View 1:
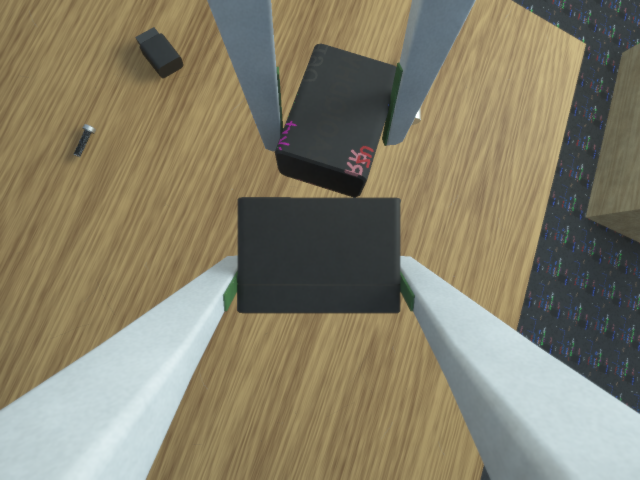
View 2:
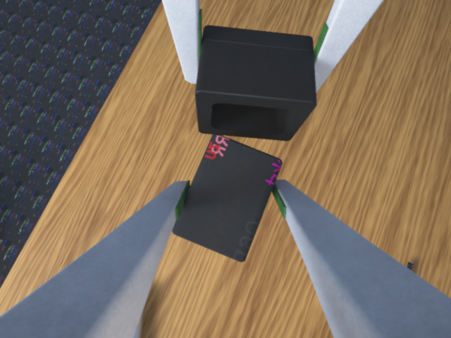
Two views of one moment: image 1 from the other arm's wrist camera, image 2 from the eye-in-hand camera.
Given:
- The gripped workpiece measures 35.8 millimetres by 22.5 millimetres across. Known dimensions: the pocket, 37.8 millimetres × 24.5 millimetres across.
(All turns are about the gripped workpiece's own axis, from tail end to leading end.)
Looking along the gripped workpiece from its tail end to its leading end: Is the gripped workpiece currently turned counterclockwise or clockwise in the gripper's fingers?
Clockwise

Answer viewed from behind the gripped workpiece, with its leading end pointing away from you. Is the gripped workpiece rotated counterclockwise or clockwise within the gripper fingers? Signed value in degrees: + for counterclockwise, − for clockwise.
-2

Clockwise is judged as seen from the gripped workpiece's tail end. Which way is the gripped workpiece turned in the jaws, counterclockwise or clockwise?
Clockwise

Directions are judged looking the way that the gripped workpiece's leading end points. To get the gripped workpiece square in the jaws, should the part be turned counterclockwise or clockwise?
Counterclockwise
